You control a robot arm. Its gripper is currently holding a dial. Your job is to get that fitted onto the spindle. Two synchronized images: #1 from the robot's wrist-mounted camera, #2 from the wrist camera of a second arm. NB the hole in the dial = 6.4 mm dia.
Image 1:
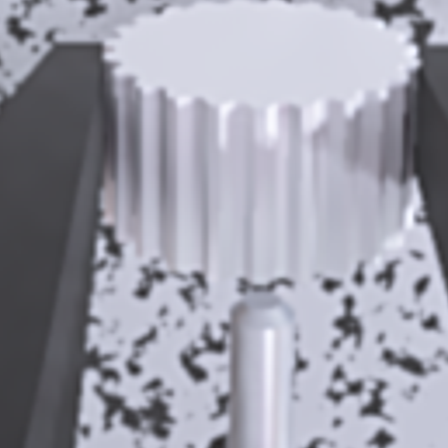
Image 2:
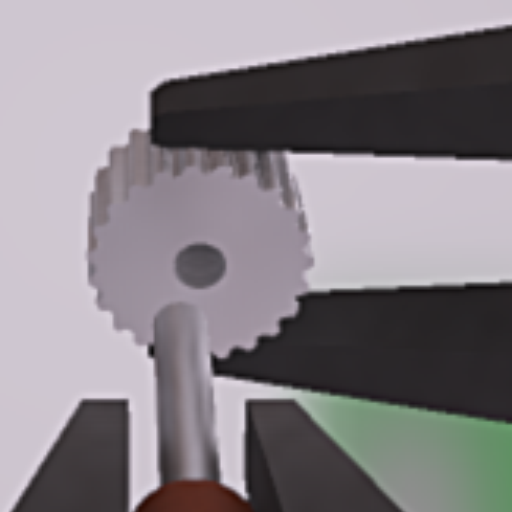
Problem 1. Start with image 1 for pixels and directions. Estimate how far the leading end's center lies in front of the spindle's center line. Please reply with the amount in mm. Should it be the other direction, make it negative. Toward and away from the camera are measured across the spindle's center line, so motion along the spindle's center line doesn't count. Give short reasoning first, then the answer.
Image 1: leading end at [257, 209], spindle at [262, 300]
Image 2: leading end at [200, 266], spindle at [179, 318]
Let g be the gap along the axis, d the offset away from image 1's camera, and s the offset to the right in image 1
s ≈ -0.5 mm
In image 1 it looks 7.8 mm out along the axis: 0.88 g + 0.48 d = 7.8
In image 2 it looks 2.9 mm across the axis (right is positive): -1.0 d - 0.02 s = 2.9
Solving: g = 10.4 mm, d = -2.9 mm
=> 2.9
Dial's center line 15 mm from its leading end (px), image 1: [259, 50]
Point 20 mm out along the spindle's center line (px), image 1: [264, 97]
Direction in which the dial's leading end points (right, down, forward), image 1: [0.00, 0.98, 0.21]
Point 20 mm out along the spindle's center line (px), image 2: [174, 231]
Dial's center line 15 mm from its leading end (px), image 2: [194, 206]
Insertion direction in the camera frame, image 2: [0.00, 0.46, -0.89]
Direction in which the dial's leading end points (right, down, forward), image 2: [0.00, 0.46, -0.89]
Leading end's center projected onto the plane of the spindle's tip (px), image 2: [204, 313]
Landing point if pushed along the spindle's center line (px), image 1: [256, 315]
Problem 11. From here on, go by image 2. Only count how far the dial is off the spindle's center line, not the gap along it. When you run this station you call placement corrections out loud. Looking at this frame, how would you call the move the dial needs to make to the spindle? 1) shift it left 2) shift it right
1
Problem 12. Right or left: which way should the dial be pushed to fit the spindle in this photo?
It should be pushed to the left.
